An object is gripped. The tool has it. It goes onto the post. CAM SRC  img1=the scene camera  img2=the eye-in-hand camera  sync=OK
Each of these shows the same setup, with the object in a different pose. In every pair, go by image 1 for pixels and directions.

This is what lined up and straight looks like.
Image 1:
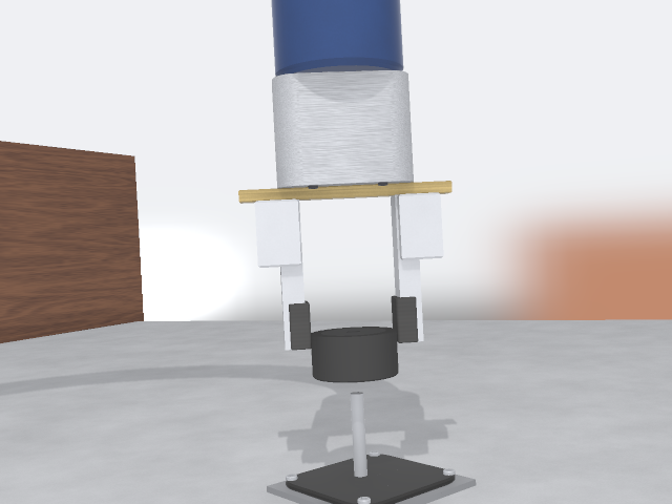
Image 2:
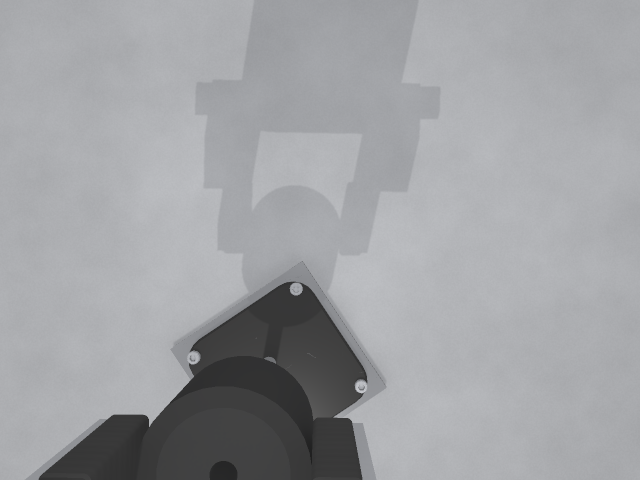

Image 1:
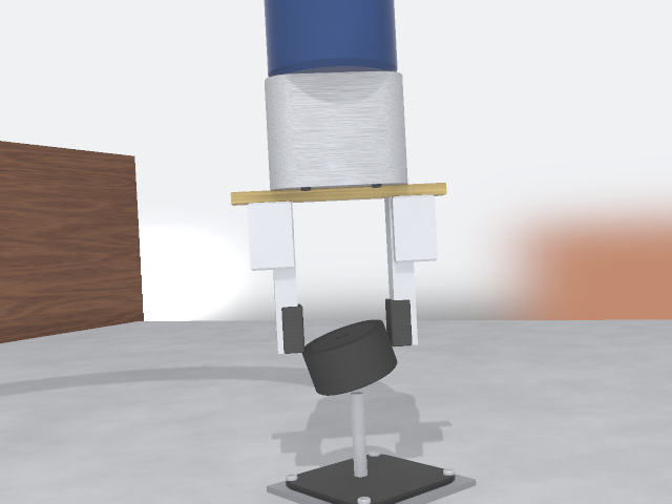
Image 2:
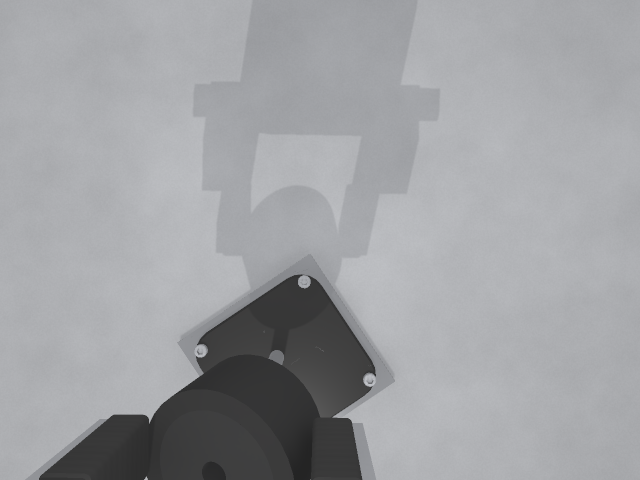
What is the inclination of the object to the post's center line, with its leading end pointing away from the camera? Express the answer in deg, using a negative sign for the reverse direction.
7
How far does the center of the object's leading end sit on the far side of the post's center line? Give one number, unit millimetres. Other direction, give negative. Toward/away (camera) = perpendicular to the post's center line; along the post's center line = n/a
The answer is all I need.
-2
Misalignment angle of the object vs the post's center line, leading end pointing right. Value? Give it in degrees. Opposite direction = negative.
17
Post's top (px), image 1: [356, 393]

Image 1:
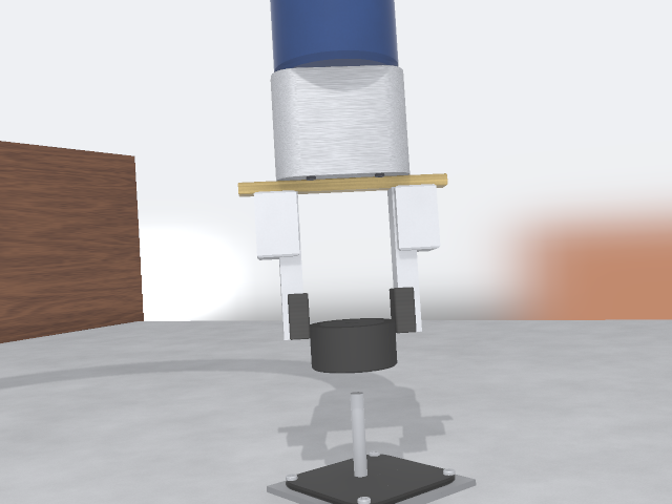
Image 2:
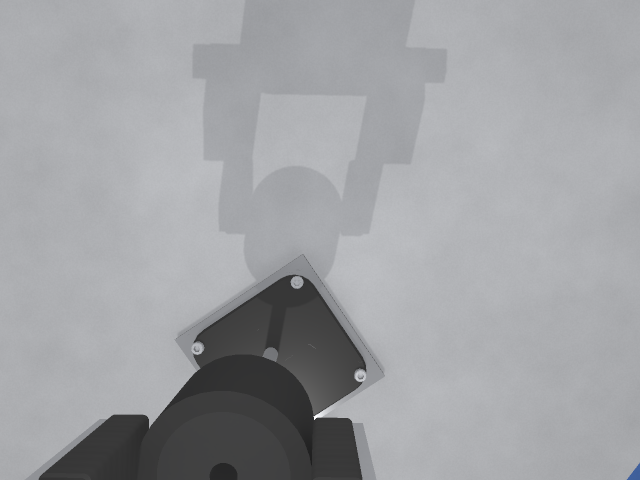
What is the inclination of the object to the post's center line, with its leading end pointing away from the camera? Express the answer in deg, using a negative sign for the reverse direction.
0
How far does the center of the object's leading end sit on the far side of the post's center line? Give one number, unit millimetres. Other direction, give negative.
2
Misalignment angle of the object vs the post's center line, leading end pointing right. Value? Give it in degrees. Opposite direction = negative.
0
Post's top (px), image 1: [356, 393]

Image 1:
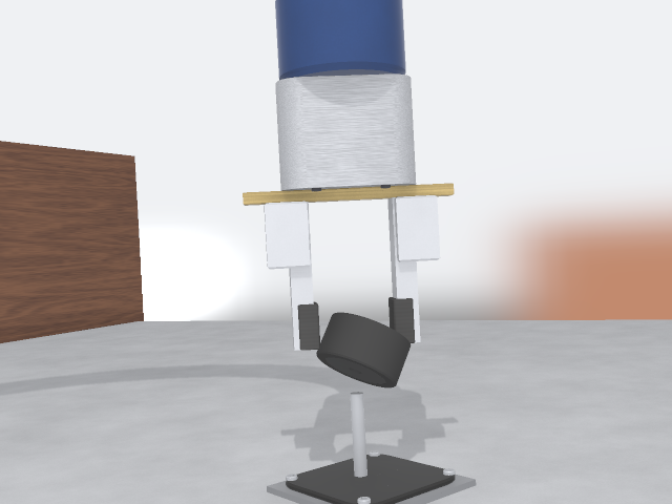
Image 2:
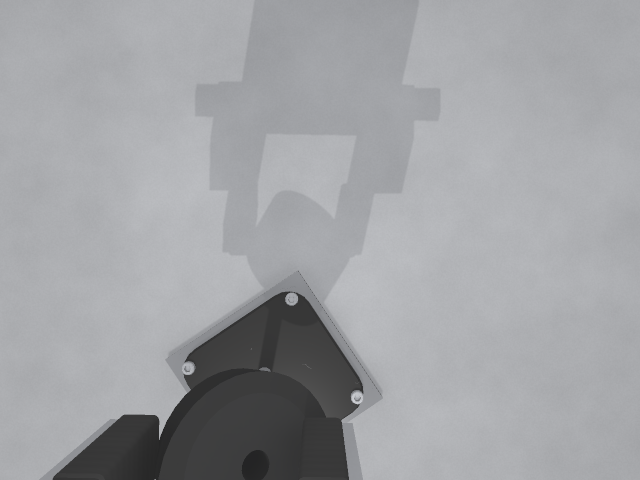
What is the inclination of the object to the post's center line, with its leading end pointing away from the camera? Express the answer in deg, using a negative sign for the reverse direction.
-22
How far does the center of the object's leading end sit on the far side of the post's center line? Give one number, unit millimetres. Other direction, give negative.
0
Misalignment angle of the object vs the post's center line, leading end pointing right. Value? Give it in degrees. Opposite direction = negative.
-24
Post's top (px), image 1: [356, 393]

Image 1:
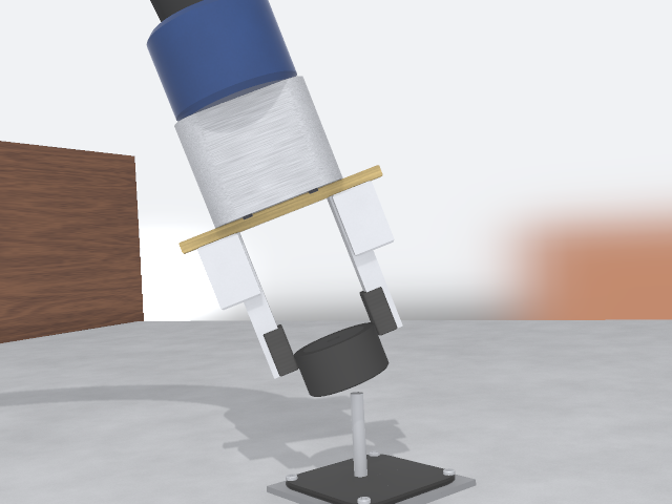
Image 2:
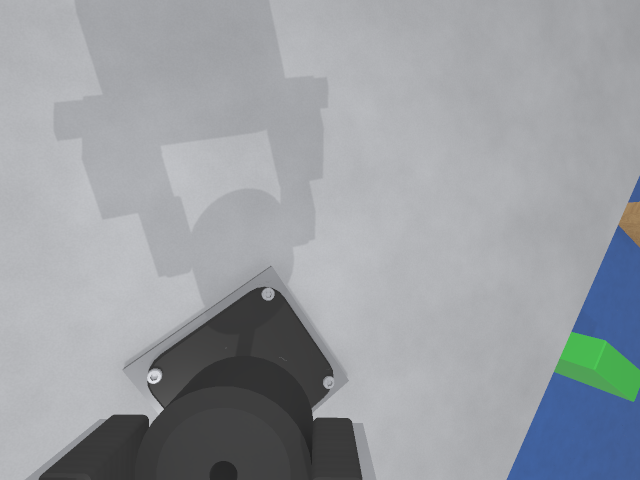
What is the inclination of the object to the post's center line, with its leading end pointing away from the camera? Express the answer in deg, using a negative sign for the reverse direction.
2
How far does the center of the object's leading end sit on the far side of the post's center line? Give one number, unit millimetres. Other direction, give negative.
2
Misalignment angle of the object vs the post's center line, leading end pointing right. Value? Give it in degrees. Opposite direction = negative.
19
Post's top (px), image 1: [356, 393]

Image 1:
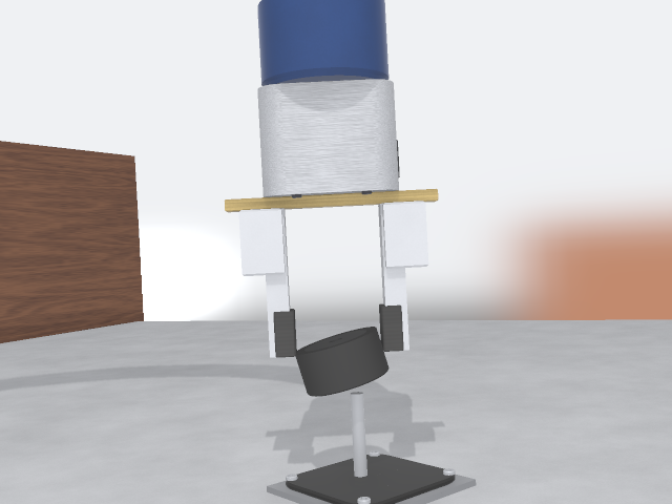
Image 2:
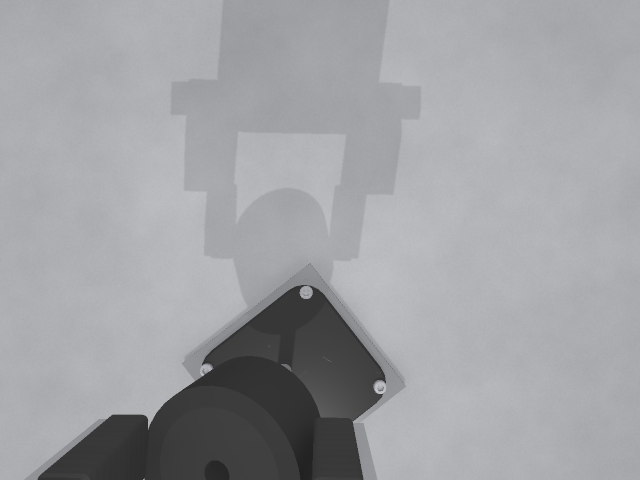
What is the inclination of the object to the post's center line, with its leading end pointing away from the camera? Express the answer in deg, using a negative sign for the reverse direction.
1
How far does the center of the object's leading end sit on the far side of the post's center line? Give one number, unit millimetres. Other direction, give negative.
2
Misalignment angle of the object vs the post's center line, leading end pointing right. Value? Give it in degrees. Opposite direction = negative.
14
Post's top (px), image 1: [356, 393]
